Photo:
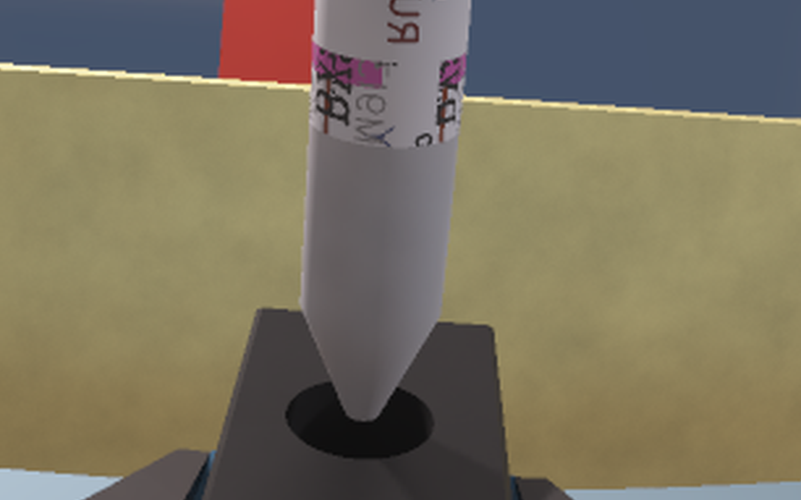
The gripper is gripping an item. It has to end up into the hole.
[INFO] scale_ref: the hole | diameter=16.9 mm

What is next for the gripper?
Move the item 1 mm nearer to the camera. Then guide it straight in.
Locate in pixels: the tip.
(362, 411)
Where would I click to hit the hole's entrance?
(360, 417)
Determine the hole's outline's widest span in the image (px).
148 px
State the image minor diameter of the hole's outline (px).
79 px
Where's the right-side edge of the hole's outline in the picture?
(434, 422)
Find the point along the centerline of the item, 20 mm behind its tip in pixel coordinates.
(374, 253)
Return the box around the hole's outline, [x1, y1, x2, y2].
[285, 379, 433, 459]
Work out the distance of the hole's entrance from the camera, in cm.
13.4 cm
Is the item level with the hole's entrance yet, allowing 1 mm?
Yes
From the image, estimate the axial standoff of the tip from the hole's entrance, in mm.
0 mm
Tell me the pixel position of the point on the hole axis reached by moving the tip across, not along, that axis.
(360, 414)
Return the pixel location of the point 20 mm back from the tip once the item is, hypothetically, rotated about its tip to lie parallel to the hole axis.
(374, 253)
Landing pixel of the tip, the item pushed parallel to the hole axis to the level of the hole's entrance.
(361, 414)
